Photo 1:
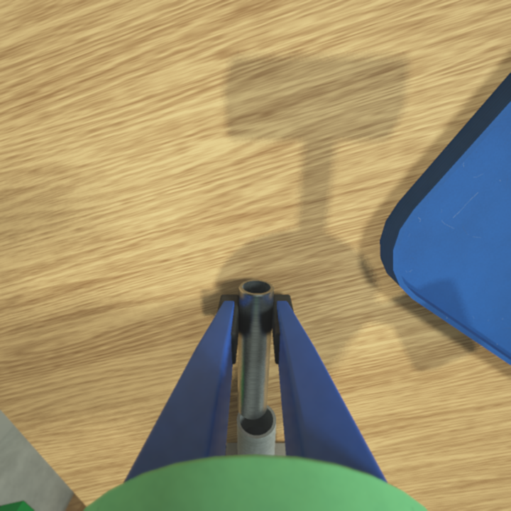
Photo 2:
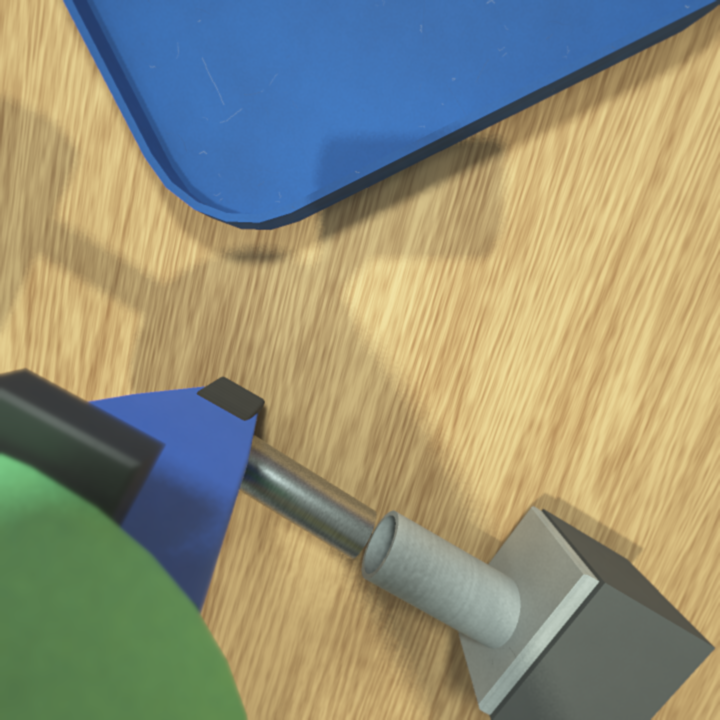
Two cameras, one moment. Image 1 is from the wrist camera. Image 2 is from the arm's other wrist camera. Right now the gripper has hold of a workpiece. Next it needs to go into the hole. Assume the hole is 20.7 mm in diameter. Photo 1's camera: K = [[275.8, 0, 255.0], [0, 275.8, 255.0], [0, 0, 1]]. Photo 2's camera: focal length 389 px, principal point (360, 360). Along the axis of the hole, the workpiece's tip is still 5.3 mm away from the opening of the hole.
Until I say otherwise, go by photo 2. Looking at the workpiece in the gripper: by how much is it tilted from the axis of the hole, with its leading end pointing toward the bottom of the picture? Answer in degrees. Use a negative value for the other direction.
2
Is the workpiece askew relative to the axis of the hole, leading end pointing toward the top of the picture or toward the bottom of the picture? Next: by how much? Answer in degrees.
down, 2°
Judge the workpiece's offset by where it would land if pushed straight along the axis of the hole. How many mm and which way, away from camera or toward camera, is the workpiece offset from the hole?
5.4 mm away from the camera.
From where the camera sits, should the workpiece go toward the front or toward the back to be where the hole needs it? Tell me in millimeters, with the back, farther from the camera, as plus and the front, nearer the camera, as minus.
-5.4 mm
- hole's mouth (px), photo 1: (256, 419)
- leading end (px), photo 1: (252, 406)
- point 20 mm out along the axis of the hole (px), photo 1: (256, 395)
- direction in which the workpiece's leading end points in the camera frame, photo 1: [-0.03, 0.94, 0.35]
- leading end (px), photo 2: (362, 534)
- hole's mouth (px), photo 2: (379, 543)
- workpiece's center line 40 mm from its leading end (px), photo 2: (269, 476)
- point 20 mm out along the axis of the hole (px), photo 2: (331, 515)
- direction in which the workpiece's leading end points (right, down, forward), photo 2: [0.84, 0.54, 0.06]
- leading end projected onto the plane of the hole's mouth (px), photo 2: (375, 541)
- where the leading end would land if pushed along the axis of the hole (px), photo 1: (252, 412)
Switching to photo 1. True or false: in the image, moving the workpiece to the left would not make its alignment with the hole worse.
False
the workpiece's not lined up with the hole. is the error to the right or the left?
to the left
